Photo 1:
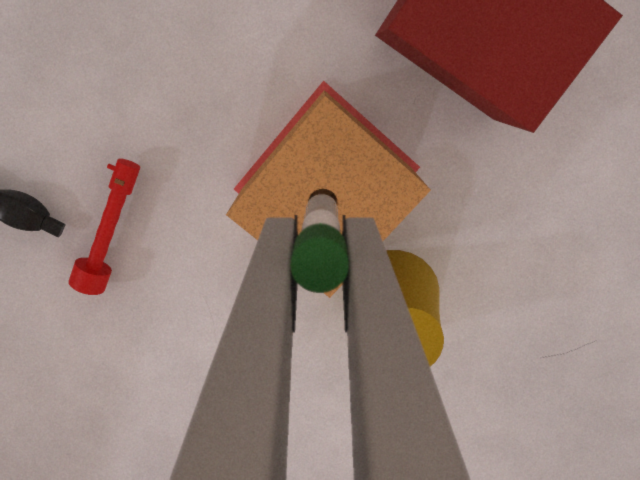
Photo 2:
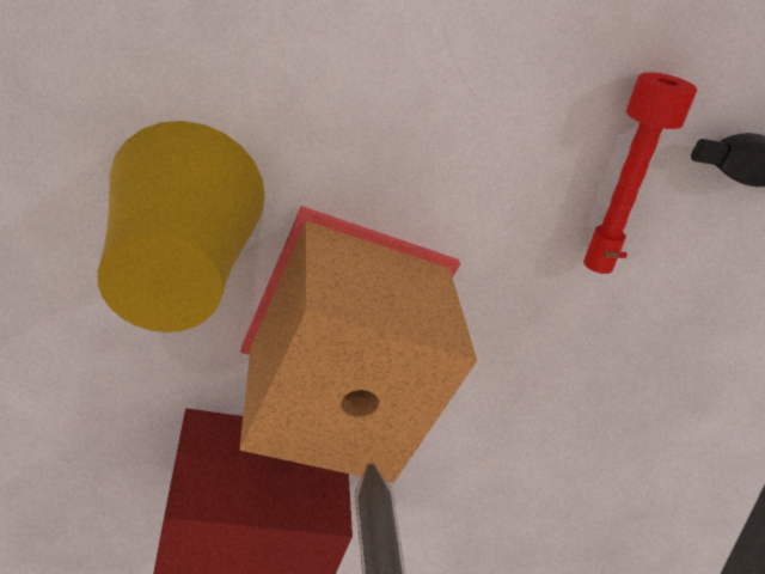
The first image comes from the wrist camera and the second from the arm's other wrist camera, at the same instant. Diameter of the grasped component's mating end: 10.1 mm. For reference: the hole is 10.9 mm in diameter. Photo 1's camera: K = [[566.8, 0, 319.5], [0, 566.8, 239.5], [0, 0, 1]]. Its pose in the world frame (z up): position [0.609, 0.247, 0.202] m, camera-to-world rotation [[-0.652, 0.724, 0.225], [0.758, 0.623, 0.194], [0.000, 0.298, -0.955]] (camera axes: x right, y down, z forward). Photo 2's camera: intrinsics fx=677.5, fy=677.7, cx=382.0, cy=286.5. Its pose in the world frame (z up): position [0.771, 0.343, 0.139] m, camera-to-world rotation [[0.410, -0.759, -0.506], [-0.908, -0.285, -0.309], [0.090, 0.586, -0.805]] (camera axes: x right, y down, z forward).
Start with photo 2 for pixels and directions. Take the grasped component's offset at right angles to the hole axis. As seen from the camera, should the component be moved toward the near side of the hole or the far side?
near

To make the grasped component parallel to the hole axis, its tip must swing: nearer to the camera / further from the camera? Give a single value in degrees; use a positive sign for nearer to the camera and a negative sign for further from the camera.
-3

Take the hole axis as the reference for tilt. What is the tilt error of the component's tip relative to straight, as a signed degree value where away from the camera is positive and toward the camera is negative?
-3°

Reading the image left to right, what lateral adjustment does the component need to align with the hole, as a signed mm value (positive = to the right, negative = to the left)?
-1.3 mm

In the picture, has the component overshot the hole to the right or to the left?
It has overshot to the right.

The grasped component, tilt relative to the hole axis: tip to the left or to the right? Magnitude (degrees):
1 degree left

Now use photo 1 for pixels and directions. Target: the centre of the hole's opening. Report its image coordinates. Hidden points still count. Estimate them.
(322,203)

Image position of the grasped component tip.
(322,204)

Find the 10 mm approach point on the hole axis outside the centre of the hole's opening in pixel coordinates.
(323,210)

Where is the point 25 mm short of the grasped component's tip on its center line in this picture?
(321,220)

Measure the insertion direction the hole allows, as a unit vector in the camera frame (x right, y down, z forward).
[0.00, -0.30, 0.95]

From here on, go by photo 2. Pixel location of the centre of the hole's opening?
(360,404)

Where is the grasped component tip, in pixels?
(370,464)

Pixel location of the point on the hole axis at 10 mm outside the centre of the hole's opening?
(362,431)

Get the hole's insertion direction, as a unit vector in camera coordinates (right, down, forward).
[-0.09, -0.59, 0.81]

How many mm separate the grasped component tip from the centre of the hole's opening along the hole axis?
18.5 mm

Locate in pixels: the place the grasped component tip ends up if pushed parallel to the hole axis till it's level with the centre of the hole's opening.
(365,413)

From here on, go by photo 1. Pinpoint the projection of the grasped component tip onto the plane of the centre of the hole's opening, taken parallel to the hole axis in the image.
(321,192)
